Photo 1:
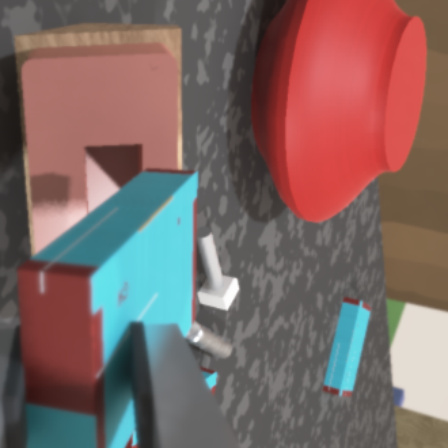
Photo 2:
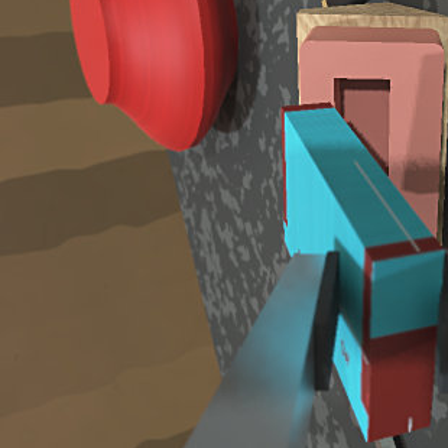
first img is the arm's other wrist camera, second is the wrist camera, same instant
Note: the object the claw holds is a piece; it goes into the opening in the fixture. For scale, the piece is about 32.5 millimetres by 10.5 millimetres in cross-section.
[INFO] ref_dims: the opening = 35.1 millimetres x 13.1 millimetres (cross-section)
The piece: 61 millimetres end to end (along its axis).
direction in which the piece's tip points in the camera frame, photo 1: [0.34, -0.26, 0.90]
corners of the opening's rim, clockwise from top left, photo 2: [333, 78], [390, 79], [387, 215], [335, 214]
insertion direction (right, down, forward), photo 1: [-0.01, -0.33, 0.94]
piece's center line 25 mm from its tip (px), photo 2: [337, 229]

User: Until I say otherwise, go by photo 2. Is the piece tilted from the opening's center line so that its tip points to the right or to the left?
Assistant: left

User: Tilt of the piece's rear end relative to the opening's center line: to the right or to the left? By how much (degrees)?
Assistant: 21° right
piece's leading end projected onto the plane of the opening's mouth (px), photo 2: [314, 147]

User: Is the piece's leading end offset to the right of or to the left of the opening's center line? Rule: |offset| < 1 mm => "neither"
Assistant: left
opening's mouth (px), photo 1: [115, 218]
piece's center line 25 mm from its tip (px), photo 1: [136, 288]
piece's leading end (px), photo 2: [306, 173]
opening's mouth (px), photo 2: [361, 149]
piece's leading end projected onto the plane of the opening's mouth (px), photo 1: [164, 217]
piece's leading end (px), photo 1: [171, 244]
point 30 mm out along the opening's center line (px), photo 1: [120, 274]
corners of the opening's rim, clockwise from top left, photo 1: [83, 146], [142, 143], [145, 286], [90, 288]

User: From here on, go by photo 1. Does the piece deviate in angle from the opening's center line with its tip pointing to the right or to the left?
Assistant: right

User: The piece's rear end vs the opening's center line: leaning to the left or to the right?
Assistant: left
